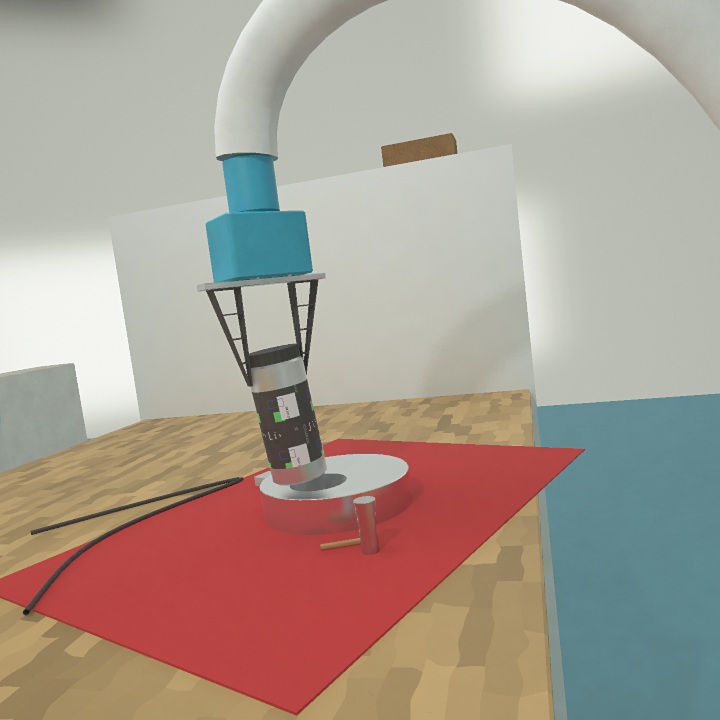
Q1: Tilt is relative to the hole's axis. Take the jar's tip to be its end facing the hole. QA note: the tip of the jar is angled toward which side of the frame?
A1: Right
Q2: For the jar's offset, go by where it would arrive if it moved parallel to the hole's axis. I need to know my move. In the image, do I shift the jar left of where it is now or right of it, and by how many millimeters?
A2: Right of it, 17.1 mm
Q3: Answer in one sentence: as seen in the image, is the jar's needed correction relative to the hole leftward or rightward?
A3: Its needed correction is rightward.
